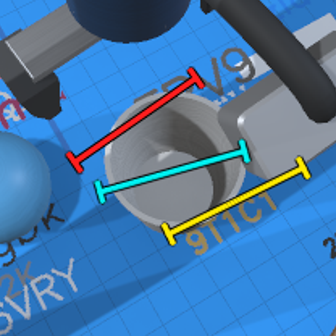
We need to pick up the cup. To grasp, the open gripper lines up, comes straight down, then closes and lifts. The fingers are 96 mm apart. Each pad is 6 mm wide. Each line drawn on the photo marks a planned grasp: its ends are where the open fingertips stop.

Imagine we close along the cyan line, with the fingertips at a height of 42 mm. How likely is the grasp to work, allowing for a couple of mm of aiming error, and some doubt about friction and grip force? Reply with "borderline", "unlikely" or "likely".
likely
